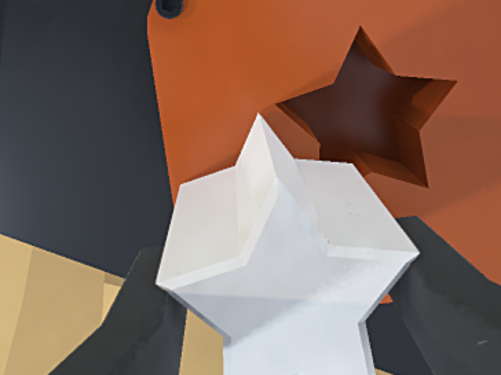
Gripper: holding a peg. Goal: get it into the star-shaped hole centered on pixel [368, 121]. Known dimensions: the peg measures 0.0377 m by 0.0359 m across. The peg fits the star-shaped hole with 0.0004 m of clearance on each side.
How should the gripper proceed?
Shift the peg 21.1 mm to the right and 17.5 mm toward the top of the picture. Then guide it straight in.
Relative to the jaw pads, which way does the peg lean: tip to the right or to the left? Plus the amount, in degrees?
0°
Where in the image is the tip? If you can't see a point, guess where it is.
[268, 199]
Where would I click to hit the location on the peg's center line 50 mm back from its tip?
[287, 290]
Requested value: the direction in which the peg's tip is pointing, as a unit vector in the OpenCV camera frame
[0.02, -0.24, 0.97]
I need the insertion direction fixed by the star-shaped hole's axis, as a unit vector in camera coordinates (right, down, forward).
[0.02, -0.24, 0.97]
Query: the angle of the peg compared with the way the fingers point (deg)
0°
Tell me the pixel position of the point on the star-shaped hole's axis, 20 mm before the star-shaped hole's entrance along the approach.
[388, 139]
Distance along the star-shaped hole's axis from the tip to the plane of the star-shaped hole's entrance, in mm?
Hard to tell from nearly end-on: about 0 to 6 mm. A look from the side would settle it.
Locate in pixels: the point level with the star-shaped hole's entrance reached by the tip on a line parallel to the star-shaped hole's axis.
[268, 199]
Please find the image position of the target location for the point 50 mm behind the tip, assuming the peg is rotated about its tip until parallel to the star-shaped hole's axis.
[287, 290]
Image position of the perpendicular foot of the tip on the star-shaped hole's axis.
[368, 121]
